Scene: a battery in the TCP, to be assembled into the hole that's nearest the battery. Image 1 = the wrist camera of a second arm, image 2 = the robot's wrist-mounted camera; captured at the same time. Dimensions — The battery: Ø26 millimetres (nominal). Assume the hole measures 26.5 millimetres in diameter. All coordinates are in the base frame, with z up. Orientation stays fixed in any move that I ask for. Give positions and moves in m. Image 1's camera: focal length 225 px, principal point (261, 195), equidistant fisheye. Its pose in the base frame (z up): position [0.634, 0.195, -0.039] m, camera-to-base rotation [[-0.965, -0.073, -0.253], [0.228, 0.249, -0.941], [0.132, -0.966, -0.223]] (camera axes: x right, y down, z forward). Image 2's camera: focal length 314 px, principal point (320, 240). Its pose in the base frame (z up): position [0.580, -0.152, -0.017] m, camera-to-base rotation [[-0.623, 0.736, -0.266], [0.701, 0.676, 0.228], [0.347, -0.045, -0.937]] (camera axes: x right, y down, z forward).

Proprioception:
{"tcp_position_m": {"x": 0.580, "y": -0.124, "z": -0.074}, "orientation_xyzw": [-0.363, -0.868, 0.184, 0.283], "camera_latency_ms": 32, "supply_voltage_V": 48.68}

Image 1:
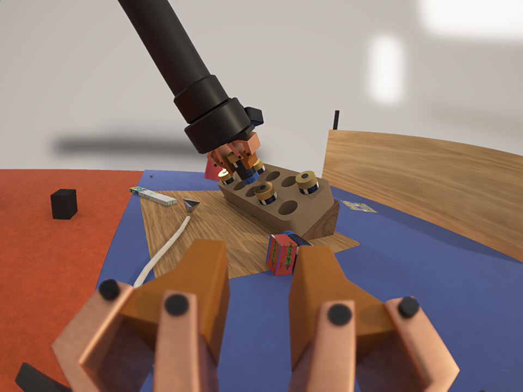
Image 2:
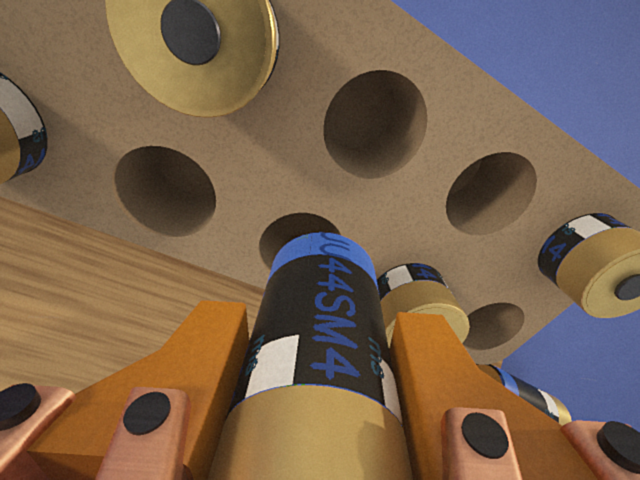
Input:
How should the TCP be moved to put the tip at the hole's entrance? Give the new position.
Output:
{"x": 0.575, "y": -0.128, "z": -0.093}
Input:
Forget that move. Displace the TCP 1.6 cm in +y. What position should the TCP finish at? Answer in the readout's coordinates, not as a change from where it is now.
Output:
{"x": 0.580, "y": -0.108, "z": -0.074}
